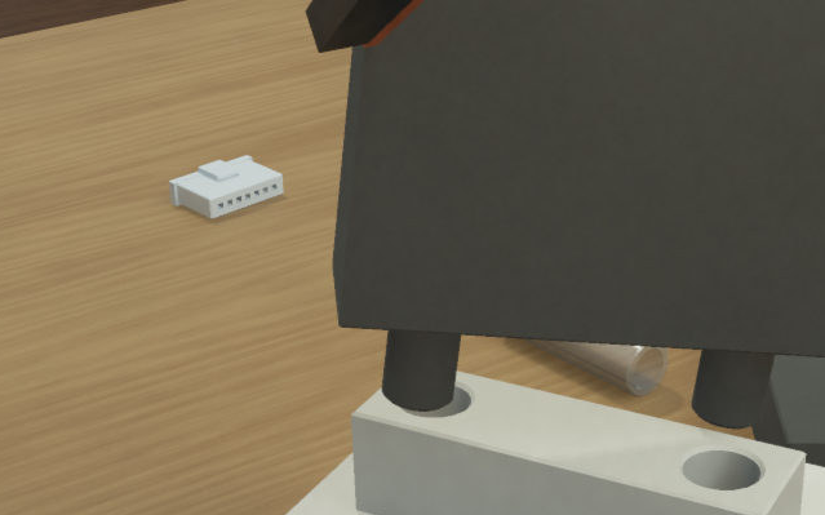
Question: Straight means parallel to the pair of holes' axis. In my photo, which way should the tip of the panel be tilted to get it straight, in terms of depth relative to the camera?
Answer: Away from the camera
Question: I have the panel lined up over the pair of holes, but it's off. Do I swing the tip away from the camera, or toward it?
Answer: Away from the camera.
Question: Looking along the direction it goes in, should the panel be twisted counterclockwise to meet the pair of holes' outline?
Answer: No.
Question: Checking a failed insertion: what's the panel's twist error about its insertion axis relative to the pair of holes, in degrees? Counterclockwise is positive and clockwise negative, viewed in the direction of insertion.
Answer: 33°
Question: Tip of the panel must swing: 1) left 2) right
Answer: 2
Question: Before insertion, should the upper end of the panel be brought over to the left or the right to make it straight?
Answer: left
